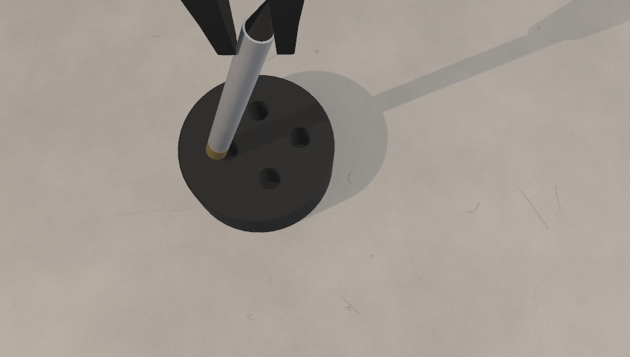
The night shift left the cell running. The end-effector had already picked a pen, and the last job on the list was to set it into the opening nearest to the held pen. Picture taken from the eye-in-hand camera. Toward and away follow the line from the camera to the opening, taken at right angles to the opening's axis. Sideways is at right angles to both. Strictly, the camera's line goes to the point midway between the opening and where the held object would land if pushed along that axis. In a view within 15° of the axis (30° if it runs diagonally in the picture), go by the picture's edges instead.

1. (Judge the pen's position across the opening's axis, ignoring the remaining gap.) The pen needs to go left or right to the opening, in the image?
Right

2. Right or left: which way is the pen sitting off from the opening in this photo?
left

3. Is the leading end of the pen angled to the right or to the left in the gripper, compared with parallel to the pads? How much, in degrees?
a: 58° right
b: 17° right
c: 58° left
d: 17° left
d

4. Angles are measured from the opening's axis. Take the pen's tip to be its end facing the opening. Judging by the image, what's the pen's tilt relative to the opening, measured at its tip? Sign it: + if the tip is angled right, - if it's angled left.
-15°

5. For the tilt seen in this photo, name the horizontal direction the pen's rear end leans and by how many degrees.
Right, 15°

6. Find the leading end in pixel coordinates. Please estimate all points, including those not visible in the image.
(216, 150)

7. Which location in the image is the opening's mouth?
(227, 150)

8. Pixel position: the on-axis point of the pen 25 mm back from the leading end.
(224, 127)

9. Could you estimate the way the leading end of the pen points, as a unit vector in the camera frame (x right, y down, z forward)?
[-0.29, 0.29, 0.91]

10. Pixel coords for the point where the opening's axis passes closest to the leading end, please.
(225, 146)

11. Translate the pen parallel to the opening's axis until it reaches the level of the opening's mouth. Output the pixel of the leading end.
(217, 153)
